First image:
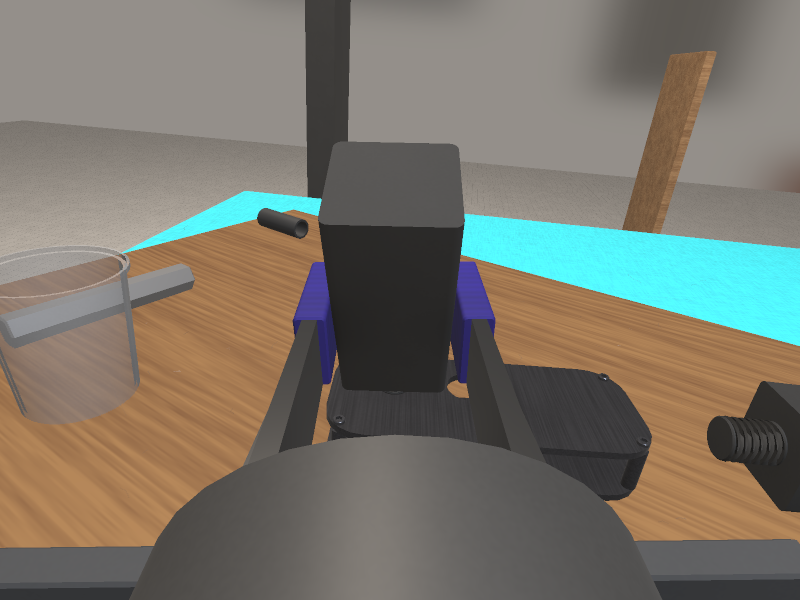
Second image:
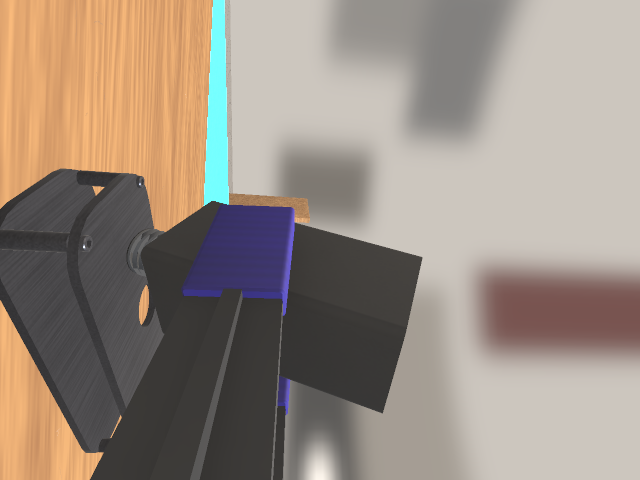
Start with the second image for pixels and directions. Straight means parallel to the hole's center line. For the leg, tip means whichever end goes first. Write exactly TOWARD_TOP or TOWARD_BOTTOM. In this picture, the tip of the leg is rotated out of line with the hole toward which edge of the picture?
TOWARD_TOP

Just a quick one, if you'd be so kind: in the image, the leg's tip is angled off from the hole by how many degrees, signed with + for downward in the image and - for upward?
-14°

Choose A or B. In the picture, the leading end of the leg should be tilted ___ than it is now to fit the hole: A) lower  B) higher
A

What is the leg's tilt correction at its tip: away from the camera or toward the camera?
The tip needs 21° toward the camera.

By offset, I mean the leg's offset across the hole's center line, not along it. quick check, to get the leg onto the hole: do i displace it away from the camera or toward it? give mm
away from the camera, 20.6 mm

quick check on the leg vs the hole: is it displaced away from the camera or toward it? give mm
toward the camera, 20.6 mm

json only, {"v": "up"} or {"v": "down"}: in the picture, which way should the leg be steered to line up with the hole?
{"v": "down"}
